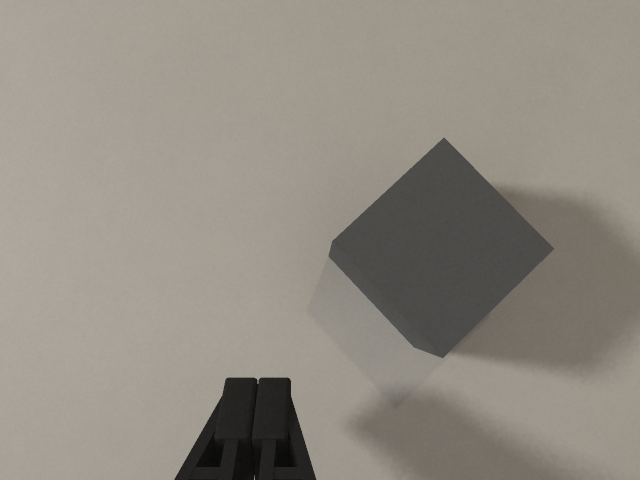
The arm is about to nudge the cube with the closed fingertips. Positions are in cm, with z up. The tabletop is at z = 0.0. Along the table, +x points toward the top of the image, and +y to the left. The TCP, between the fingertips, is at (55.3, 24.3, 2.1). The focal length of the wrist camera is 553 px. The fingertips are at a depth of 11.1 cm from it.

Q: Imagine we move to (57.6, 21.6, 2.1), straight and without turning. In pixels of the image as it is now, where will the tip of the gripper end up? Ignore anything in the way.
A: (390, 284)

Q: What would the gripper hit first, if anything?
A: The cube

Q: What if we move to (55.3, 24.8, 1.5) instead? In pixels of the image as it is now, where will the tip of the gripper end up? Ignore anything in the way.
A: (239, 395)

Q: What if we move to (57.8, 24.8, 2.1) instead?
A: (234, 276)
